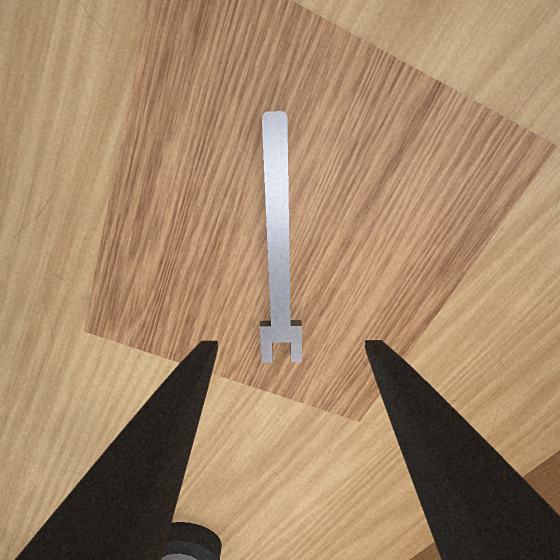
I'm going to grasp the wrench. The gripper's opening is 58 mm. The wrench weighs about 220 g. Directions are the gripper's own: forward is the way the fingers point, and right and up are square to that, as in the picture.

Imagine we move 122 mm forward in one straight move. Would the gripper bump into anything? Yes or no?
Yes
